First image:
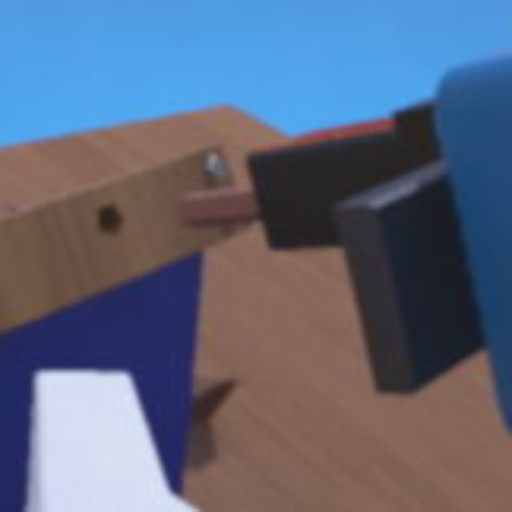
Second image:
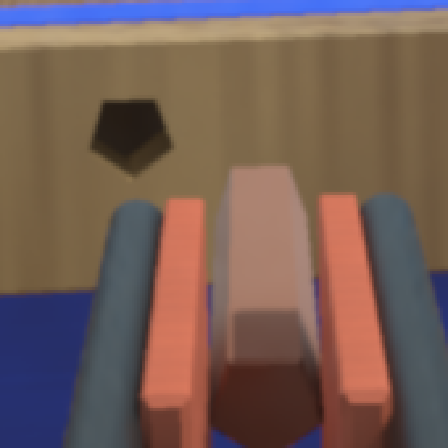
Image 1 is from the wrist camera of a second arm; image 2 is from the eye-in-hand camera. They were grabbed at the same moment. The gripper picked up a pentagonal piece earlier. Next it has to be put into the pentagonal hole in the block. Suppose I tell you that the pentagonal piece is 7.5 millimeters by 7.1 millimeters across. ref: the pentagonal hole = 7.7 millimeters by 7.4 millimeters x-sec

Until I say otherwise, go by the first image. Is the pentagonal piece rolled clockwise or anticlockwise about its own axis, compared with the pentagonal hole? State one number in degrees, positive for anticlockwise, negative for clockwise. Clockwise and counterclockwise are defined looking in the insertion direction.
0
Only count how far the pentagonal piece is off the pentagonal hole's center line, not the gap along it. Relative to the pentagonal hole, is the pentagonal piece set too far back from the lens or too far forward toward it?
Too far back from the lens, 10.1 mm.
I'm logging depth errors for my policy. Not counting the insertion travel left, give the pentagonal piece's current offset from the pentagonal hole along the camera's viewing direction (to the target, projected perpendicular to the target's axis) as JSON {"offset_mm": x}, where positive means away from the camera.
{"offset_mm": 10.1}
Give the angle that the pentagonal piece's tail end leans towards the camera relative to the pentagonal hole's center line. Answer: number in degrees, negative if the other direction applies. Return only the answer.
6
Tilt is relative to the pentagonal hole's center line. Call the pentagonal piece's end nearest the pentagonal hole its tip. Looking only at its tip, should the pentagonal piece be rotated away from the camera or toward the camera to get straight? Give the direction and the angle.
Toward the camera, 6°
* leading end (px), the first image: [188, 211]
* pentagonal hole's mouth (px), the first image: [110, 220]
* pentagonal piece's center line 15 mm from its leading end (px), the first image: [231, 206]
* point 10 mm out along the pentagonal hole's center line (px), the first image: [136, 210]
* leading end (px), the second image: [260, 202]
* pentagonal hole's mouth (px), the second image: [130, 136]
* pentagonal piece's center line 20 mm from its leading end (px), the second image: [262, 284]
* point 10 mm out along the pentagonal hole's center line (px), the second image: [135, 152]
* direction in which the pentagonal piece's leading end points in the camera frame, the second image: [0.00, -0.28, 0.96]
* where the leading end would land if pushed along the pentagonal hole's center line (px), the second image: [243, 175]
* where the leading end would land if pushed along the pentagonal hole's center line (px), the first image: [148, 224]
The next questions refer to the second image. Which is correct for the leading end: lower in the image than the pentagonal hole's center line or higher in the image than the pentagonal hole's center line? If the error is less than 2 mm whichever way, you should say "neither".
lower
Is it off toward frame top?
No
